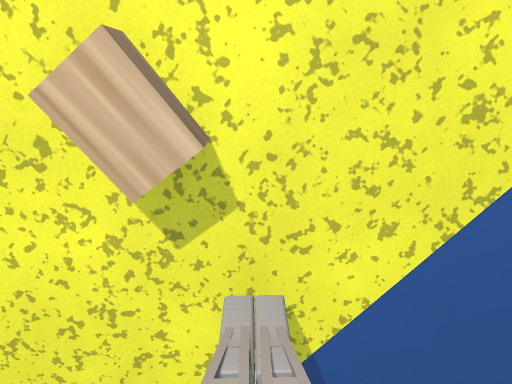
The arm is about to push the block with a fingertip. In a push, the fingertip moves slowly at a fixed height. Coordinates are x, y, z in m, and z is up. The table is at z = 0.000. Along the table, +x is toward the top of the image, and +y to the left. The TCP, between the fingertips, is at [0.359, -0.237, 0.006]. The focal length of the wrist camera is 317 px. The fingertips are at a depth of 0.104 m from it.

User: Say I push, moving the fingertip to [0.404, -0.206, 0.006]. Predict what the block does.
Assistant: It slides, and turns clockwise by about 20° (seen from above).
